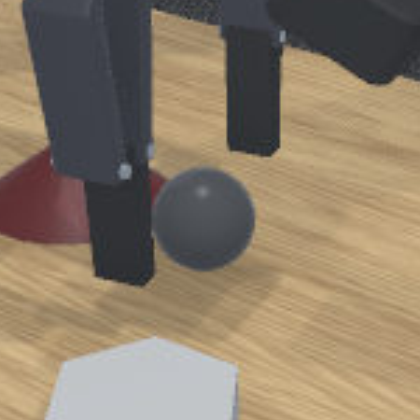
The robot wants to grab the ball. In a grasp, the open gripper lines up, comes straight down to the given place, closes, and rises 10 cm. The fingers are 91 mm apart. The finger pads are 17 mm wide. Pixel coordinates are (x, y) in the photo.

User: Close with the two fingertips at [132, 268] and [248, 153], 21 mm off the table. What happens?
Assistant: It's held firmly, and lifts cleanly.
